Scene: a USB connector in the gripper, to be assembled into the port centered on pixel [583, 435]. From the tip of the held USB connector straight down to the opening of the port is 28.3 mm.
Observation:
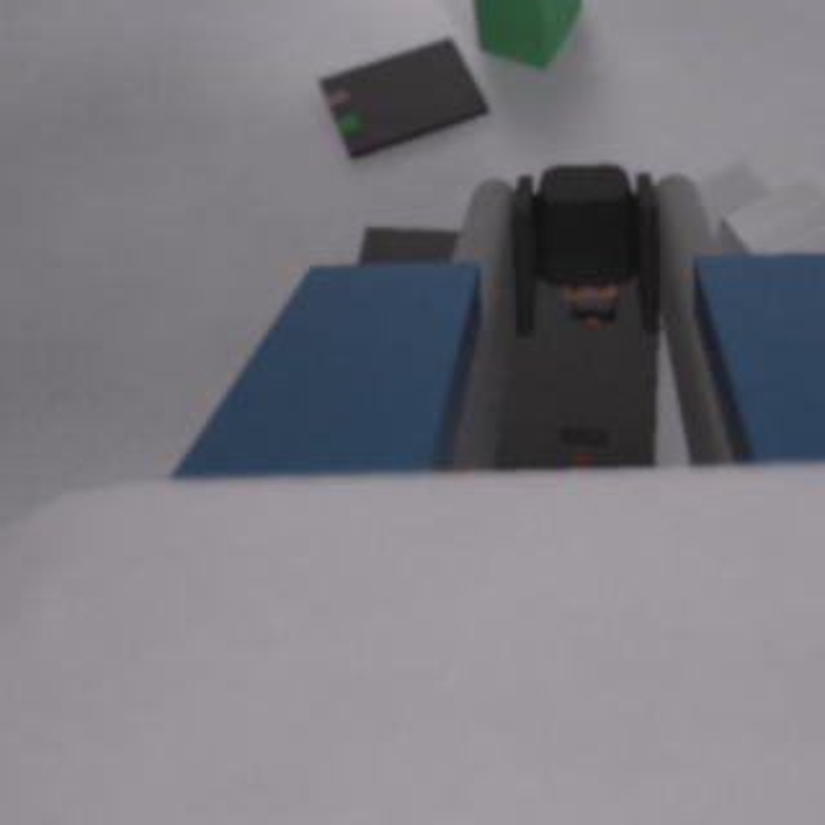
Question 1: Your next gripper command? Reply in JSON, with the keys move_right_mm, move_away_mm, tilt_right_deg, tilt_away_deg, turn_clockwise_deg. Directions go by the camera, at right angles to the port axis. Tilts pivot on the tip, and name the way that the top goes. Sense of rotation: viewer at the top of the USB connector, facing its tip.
{"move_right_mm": -1.3, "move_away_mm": -9.1, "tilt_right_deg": 0, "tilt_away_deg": 0, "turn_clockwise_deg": 5}
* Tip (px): (587, 293)
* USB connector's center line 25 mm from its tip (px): (584, 193)
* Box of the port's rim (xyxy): [557, 425, 610, 444]
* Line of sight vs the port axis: 26 degrees
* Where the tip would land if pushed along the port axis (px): (589, 384)
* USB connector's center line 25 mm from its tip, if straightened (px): (584, 192)
